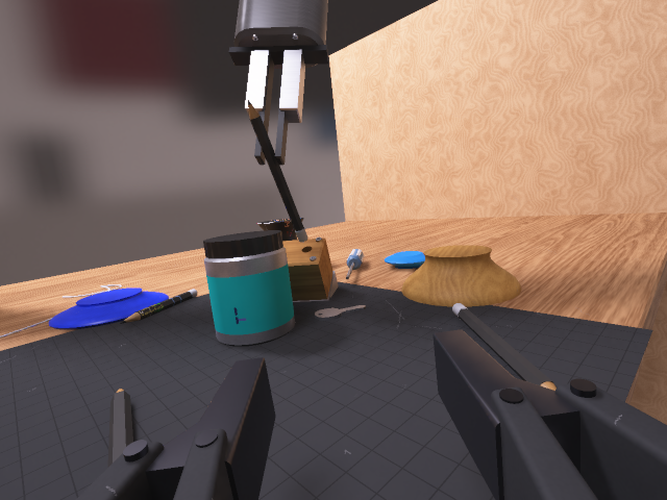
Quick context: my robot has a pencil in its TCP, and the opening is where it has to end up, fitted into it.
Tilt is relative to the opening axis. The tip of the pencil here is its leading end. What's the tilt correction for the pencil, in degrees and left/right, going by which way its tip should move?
6° left

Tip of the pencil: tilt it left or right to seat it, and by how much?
Left by 6°

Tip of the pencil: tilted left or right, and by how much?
Right by 6°

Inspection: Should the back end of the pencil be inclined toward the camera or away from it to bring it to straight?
The back end should be inclined 2° toward the camera.
